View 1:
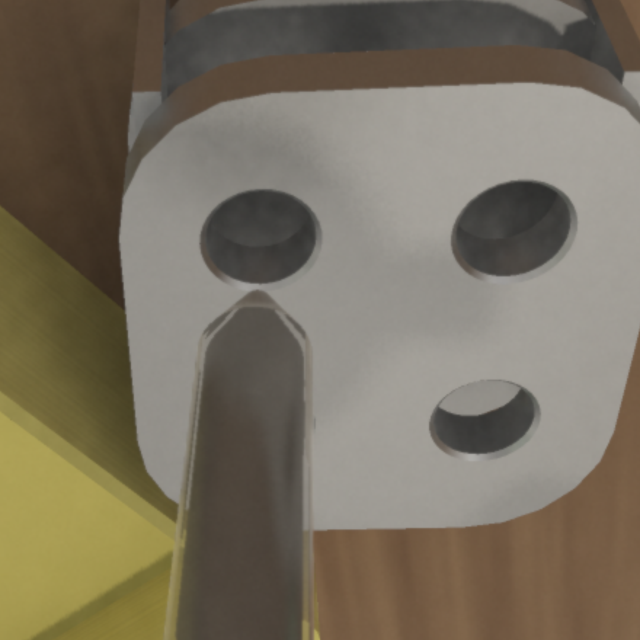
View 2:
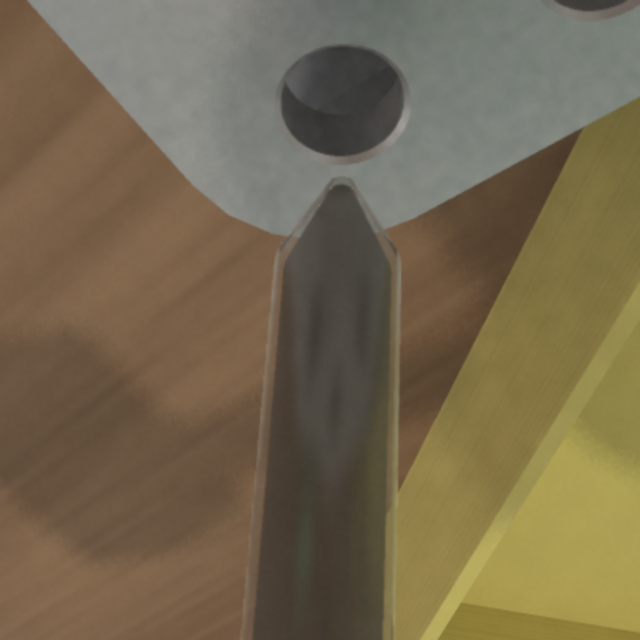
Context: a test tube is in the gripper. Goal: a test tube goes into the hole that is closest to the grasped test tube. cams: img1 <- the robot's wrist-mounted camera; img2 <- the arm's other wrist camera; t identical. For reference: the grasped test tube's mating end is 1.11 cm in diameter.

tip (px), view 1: x=257, y=301
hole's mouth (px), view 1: x=260, y=242
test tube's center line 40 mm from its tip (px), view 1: x=242, y=570
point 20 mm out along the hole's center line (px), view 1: x=266, y=360
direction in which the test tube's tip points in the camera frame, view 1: [0.09, -0.64, 0.77]
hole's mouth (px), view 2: x=342, y=107
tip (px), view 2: x=341, y=188
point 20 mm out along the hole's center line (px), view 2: x=345, y=239
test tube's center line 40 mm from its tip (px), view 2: x=322, y=557
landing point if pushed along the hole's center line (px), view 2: x=340, y=115
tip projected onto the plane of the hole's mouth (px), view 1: x=254, y=236
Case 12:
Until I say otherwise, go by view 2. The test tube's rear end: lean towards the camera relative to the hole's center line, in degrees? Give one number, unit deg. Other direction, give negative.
-6
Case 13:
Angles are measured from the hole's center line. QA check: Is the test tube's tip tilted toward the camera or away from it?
The tip is tilted 6° toward the camera.
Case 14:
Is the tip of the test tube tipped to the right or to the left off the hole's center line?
right
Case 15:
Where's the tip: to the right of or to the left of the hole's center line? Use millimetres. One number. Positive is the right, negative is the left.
-0.2
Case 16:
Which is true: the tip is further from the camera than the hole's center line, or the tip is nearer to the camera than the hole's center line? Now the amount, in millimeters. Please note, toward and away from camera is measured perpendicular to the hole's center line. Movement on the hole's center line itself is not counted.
further, 0.9 mm
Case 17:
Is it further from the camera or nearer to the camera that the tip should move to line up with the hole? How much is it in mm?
nearer, 0.9 mm
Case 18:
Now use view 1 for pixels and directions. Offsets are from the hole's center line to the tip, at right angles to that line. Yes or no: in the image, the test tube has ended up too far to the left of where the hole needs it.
Yes
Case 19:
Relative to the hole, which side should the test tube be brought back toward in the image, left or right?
Right
